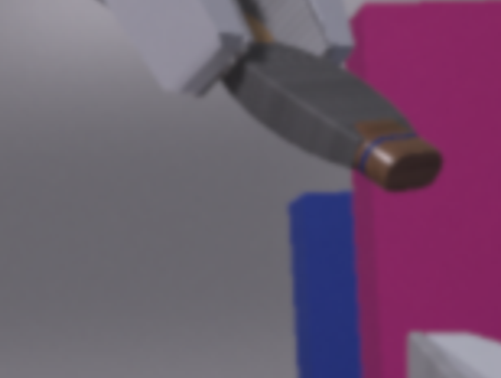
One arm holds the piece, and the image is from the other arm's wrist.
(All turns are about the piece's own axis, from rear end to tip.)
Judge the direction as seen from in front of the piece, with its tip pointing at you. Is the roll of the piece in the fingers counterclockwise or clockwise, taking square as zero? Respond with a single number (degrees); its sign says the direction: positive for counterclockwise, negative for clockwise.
7.1
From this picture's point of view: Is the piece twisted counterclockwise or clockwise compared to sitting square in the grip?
counterclockwise
